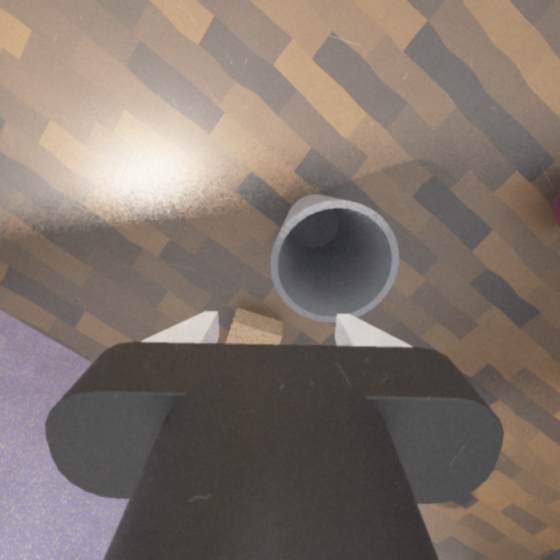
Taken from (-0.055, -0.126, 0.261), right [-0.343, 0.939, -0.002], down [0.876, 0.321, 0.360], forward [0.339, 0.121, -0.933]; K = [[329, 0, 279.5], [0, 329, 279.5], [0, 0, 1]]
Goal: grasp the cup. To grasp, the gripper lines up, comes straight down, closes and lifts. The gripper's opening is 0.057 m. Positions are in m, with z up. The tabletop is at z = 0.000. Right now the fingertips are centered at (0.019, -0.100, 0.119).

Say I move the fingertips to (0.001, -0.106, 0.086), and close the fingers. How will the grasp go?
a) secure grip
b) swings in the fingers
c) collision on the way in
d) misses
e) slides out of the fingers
a

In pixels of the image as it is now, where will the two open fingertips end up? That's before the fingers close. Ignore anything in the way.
(228, 264) and (330, 266)

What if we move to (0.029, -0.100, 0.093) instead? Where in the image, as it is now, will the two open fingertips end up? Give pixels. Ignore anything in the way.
(221, 316) and (321, 318)

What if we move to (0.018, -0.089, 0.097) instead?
(246, 309) and (349, 311)

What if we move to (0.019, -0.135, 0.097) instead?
(164, 283) and (270, 285)

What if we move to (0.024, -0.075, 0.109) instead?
(265, 336) and (373, 338)

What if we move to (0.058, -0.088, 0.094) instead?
(227, 363) and (322, 365)

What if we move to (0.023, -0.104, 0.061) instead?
(226, 282) and (314, 284)

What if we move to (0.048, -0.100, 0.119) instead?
(202, 370) and (312, 372)

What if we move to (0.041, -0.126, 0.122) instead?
(155, 347) and (271, 349)
